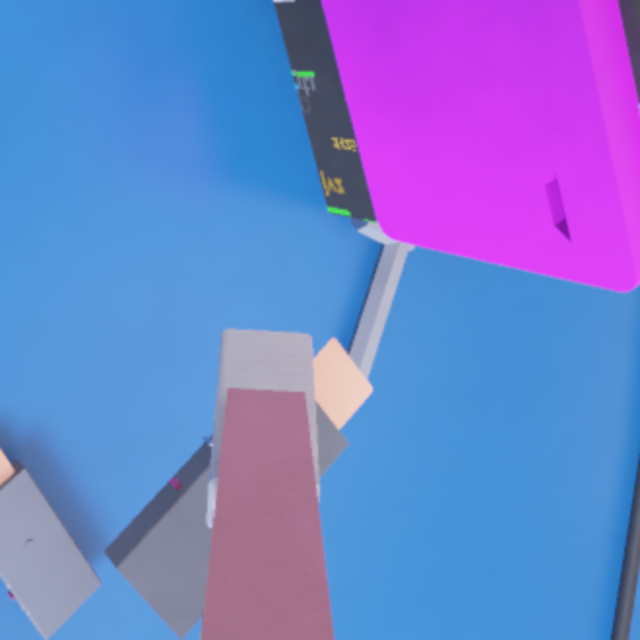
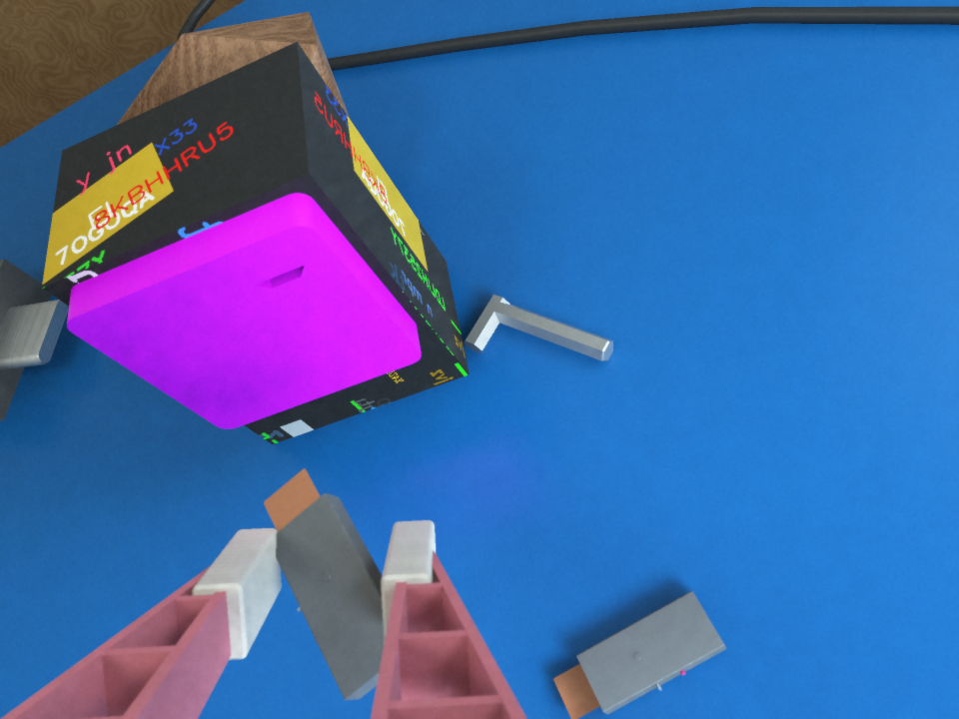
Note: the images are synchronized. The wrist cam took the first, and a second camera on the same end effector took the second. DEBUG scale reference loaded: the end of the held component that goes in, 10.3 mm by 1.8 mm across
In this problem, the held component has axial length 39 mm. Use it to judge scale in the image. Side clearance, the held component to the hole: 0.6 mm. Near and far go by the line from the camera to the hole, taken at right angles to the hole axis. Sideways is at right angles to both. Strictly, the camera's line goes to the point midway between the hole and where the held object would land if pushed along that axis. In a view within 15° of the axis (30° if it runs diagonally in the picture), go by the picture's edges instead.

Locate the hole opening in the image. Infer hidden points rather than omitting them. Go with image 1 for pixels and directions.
[556, 206]
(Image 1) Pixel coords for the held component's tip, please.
[350, 361]
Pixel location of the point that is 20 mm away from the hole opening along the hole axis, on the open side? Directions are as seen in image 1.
[480, 257]
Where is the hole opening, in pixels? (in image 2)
[282, 279]
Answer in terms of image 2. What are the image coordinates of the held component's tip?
[286, 485]
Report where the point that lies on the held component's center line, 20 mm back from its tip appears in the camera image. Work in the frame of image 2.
[333, 576]
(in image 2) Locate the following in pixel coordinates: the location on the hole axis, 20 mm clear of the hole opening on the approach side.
[286, 353]
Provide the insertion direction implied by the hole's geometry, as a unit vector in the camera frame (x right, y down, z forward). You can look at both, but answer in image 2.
[-0.18, -0.82, 0.55]
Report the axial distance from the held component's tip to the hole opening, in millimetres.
51.5
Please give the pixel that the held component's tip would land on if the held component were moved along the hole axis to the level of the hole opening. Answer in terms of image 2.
[275, 271]
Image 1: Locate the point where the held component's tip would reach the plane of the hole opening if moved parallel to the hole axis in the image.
[572, 209]
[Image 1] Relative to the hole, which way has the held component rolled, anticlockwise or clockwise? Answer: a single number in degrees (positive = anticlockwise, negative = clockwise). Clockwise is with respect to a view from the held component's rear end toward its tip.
+5
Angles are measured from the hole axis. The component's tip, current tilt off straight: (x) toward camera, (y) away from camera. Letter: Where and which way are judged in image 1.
x
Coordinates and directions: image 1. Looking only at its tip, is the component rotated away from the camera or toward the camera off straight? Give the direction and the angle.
Toward the camera, 16°
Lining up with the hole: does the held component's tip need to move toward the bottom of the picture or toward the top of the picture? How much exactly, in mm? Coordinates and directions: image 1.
1.8 mm up
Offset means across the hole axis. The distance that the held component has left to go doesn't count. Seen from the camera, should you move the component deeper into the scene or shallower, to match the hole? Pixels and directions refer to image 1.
Deeper
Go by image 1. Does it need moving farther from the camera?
Yes.
